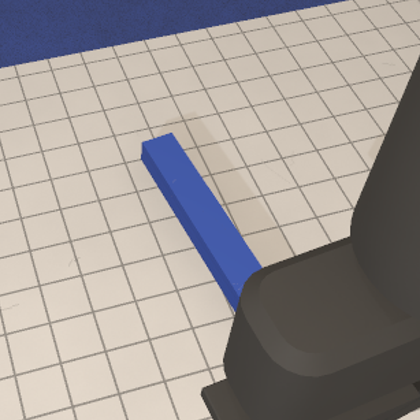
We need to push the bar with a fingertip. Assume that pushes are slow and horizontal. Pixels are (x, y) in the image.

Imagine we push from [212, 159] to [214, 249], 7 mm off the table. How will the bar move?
It slides, and turns counterclockwise by about 15° (seen from above).
